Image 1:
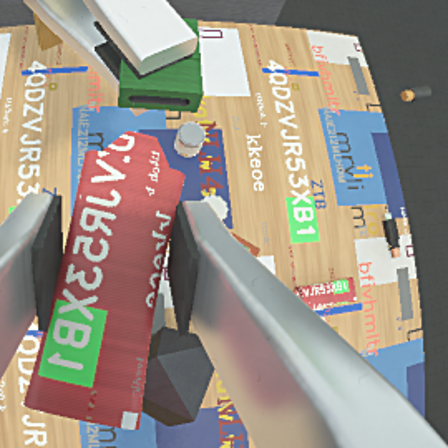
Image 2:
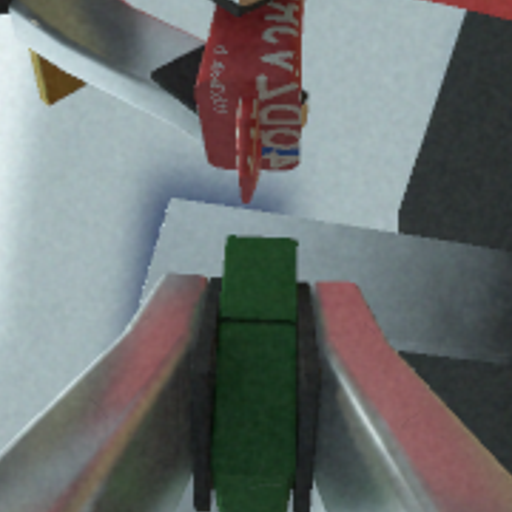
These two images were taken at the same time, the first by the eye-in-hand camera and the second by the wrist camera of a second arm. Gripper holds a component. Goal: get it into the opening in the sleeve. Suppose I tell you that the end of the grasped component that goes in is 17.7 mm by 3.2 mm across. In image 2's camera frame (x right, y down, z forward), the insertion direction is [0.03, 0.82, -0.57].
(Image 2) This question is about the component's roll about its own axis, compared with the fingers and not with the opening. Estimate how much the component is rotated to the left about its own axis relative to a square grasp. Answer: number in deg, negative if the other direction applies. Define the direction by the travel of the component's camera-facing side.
4
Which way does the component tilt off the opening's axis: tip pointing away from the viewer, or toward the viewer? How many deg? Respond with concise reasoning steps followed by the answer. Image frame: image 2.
Tip at [244, 190]
30 mm back along its center line: [258, 50]
If it were straight, that would be at [256, 70]
The difference has a component of 22.2 px toward the viewer
At about 4.21 px/mm, that's 22.2 / 4.21 = 5.3 mm
Its rear end leans asin(5.3 / 30) = 10° that way, so its tip points away from the viewer
=> away, 10°
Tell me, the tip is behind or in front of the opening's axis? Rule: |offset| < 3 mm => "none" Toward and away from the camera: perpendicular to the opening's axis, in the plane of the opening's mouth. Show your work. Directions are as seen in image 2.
Image 2: tip at [244, 190], opening at [259, 285]
Image 1: tip at [141, 135], opening at [159, 100]
Let g be the gap along the axis, d the offset away from image 2's camera, and s the offset to the right in image 2
s ≈ -3.2 mm
In image 2 it looks 14.8 mm out along the axis: 0.84 g - 0.54 d - 0.01 s = 14.8
In image 1 it looks -4.7 mm across the axis (right is positive): 1.0 d - 0.09 s = -4.7
Solving: g = 14.4 mm, d = -5.0 mm
=> in front
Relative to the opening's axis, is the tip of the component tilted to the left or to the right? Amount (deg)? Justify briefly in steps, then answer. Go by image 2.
Tip at [244, 190]
30 mm back along its center line: [258, 50]
If it were straight, that would be at [256, 70]
The difference has a component of 1.2 px to the right
At about 5.43 px/mm, that's 1.2 / 5.43 = 0.2 mm
Its rear end leans asin(0.2 / 30) = 0° that way
=> 0°
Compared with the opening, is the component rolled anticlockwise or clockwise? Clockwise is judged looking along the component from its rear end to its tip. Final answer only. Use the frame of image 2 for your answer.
clockwise
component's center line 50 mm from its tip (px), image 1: [99, 324]
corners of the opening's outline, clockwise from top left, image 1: [129, 94], [190, 99], [188, 106], [128, 102]
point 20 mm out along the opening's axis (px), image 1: [159, 160]
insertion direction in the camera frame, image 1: [0.00, -0.93, 0.37]
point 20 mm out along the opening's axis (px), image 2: [265, 185]
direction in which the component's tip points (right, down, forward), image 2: [0.00, 0.91, -0.42]
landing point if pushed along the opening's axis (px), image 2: [238, 265]
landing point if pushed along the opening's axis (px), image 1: [143, 92]
